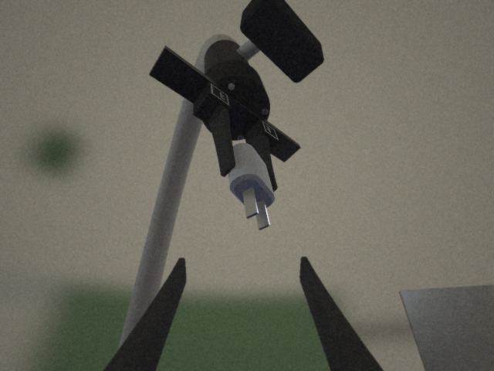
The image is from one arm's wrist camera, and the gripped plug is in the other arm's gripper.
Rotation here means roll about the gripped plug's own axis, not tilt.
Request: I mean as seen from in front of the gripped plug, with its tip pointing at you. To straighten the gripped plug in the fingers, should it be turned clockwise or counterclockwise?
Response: Counterclockwise
